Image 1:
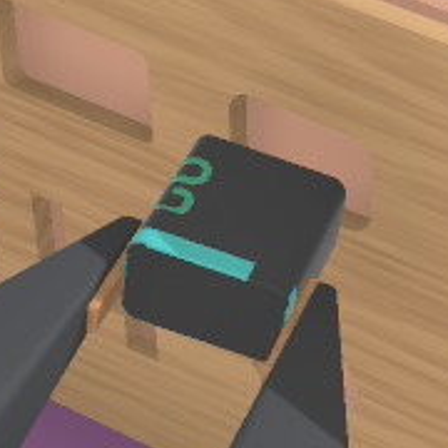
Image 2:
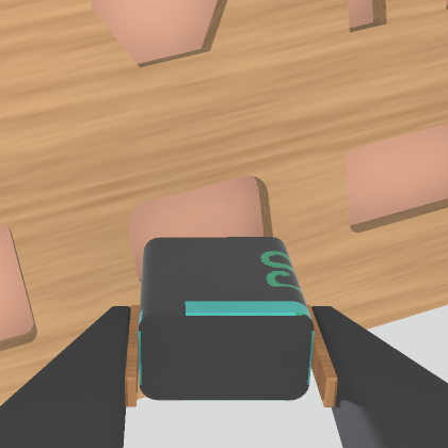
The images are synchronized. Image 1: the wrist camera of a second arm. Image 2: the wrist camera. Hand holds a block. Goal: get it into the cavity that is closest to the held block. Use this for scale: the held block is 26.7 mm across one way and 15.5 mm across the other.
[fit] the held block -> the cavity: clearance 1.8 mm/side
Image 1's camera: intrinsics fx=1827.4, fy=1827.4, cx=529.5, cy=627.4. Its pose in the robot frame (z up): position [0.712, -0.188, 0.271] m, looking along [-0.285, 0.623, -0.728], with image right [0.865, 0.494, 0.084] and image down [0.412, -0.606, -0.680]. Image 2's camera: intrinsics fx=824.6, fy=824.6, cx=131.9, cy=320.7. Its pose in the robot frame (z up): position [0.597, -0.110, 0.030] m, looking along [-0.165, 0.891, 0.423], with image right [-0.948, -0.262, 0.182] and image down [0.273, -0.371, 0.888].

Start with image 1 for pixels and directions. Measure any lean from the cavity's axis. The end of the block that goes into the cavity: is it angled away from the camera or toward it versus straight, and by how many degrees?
Away from the camera, 12°
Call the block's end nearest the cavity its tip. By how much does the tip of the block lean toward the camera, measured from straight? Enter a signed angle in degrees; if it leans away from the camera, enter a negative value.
-12°
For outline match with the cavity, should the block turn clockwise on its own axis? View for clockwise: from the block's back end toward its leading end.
no
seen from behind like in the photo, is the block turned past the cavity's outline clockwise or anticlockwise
clockwise
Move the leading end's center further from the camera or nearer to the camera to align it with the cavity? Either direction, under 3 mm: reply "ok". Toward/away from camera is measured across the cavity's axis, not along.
further
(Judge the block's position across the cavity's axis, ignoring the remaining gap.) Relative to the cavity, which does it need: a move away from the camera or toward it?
away
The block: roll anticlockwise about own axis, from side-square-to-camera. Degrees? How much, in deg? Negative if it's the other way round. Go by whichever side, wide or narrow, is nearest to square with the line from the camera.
16
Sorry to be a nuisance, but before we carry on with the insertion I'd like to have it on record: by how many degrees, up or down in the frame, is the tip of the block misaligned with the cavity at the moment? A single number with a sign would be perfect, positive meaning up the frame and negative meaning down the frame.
+13°
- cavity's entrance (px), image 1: [299, 163]
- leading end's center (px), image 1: [267, 192]
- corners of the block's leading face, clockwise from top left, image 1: [198, 128], [349, 181], [334, 254], [188, 204]
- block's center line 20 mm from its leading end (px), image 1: [229, 258]
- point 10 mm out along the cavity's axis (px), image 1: [266, 189]
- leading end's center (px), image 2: [213, 274]
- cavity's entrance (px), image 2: [202, 233]
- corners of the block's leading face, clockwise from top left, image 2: [143, 236], [287, 236], [281, 311], [144, 311]
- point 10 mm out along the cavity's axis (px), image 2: [220, 247]
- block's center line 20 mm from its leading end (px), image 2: [220, 321]
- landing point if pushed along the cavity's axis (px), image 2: [189, 252]
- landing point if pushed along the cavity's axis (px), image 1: [316, 154]
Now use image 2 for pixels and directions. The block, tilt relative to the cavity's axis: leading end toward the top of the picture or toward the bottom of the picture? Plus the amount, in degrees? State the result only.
4° up
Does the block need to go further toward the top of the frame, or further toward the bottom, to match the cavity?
Further toward the top
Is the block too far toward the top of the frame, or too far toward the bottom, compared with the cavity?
Too far toward the bottom
